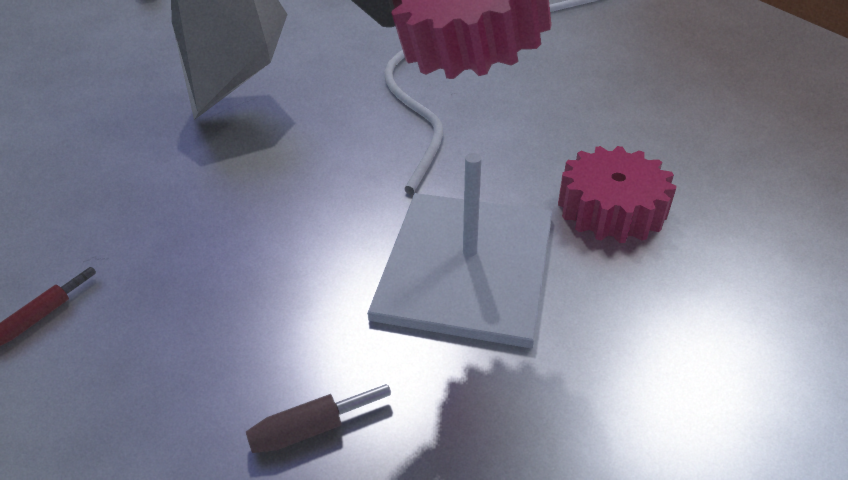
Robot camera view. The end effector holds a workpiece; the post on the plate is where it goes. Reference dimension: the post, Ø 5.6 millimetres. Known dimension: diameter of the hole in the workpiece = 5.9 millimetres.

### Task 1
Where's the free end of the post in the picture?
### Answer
(473, 157)
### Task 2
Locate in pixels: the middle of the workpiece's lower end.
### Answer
(475, 32)
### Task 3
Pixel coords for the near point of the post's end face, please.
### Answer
(473, 162)
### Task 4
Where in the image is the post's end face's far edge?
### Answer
(473, 153)
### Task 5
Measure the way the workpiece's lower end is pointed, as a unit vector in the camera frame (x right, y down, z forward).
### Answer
[0.24, 0.64, 0.73]
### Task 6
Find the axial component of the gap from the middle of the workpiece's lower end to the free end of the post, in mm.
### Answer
43.0
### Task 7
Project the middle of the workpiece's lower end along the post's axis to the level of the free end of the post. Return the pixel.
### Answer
(471, 151)
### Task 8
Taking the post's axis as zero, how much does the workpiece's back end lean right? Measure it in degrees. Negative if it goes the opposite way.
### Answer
-12
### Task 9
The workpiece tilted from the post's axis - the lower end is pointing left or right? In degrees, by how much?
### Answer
12° right
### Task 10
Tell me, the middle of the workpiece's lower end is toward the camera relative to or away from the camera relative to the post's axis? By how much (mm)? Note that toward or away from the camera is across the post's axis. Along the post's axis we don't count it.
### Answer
3.7 mm away
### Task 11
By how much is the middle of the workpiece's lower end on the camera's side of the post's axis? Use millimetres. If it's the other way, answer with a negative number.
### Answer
-3.7
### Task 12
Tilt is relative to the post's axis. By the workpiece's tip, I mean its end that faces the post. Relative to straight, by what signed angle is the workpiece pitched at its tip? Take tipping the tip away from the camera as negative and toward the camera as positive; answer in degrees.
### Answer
-7°
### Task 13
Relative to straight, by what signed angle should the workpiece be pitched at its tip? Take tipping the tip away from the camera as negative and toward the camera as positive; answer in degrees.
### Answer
+7°
